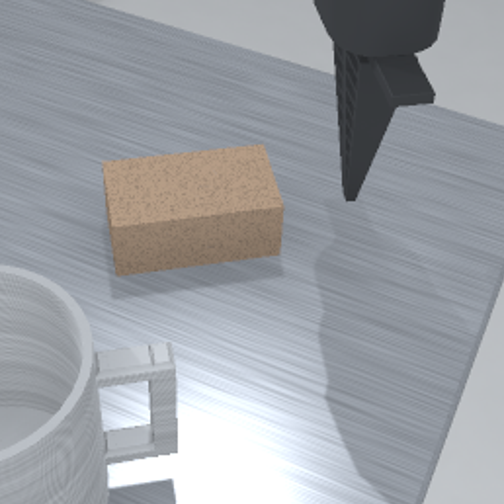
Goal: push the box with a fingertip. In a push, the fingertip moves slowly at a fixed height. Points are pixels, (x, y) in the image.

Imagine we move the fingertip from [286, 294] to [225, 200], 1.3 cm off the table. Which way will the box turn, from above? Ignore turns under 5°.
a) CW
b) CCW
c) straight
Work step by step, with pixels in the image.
In the image, it goes mostly up.
The center of mass is at [191, 208]. Projected to the push's height, it's at [191, 214].
The push's line passes right of the center of mass.
Pushing up, right of the center of mass, turns it counterclockwise.
Answer: b
